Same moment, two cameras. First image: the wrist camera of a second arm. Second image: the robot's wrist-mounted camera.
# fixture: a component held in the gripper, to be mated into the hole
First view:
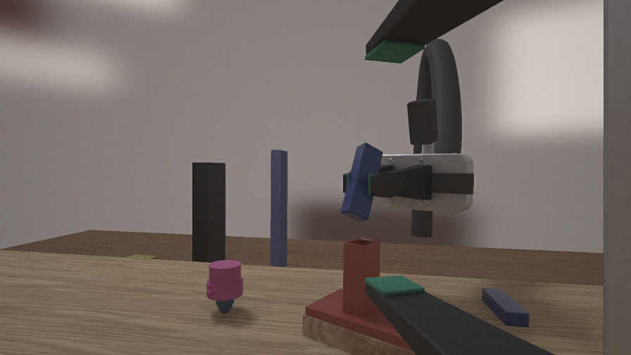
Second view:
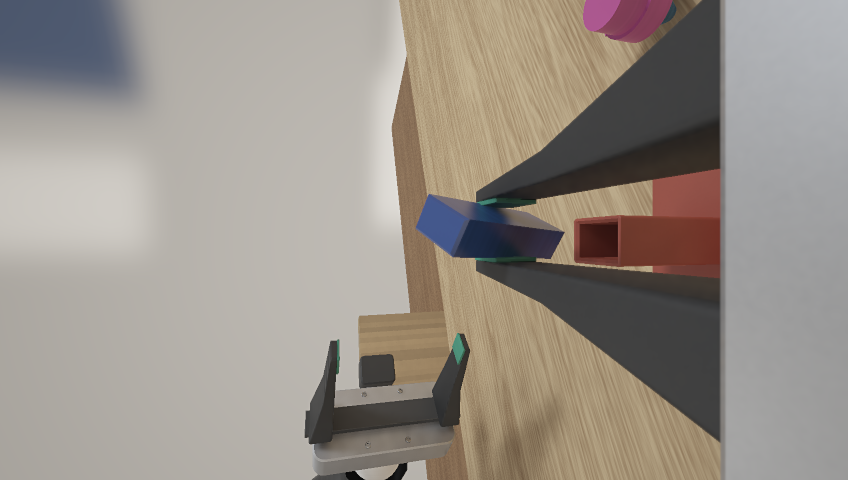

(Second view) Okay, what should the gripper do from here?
Tilt the component's back end 3 deg down in the image and 29 deg farther from the camera, pivoting on its tip. Roll it 27 deg counterclockwise, as seen from its back end. Shift the component 2.5 mm down in the image and 9.2 mm closer to the camera. Then slide it straight in.

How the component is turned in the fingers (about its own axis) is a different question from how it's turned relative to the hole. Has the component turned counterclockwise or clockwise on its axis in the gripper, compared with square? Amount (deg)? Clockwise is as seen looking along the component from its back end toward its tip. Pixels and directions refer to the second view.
Clockwise, 28 deg
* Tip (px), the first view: (354,216)
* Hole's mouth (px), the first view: (362,241)
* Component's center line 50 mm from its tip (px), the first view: (366,163)
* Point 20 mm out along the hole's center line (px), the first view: (362,217)
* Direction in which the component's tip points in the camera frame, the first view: [-0.26, 0.88, -0.39]
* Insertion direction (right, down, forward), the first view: [-0.01, 1.00, 0.03]
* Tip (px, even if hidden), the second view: (539,235)
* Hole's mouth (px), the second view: (594,240)
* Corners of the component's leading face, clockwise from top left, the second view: (529,215), (563,233), (550,255), (518,236)
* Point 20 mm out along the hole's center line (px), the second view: (554,240)
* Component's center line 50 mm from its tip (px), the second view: (468,227)
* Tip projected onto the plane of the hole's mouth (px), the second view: (580,235)
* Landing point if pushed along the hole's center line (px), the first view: (353,242)

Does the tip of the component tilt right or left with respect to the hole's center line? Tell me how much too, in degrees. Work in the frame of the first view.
Left, 12 deg

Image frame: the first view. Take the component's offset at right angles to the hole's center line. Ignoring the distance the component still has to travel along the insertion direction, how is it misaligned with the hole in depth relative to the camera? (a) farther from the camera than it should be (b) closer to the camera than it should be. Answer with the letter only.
b
